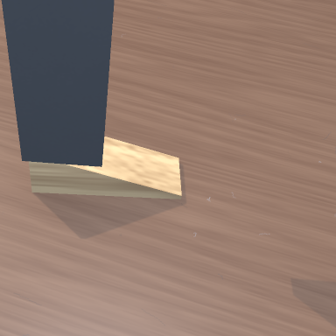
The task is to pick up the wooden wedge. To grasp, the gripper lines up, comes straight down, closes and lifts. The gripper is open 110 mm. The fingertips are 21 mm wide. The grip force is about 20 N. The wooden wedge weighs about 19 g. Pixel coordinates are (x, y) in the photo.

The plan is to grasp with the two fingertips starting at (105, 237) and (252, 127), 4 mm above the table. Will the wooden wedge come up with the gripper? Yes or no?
No
